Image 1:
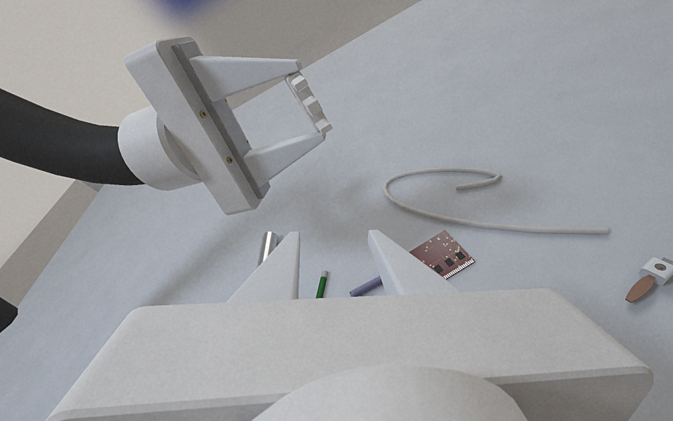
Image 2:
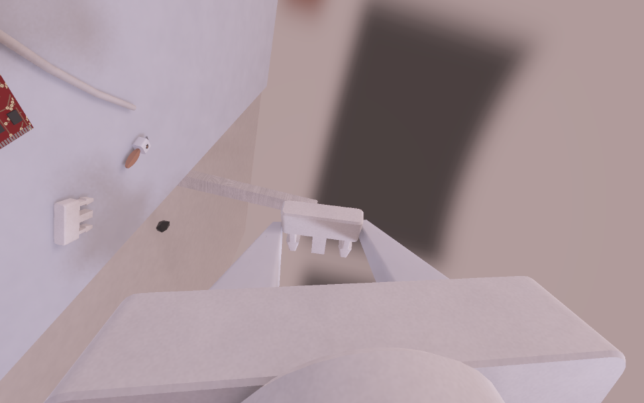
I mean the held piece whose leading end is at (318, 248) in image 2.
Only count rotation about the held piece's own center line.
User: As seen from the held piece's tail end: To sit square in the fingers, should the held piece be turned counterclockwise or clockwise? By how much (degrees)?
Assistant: 10° counterclockwise
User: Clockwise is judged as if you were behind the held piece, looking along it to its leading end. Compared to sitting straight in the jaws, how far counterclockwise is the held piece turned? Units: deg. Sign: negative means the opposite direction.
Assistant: -10
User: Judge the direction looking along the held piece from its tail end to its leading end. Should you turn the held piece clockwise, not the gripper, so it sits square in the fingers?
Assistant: No
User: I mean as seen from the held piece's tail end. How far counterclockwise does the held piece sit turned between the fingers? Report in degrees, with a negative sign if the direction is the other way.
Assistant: -10
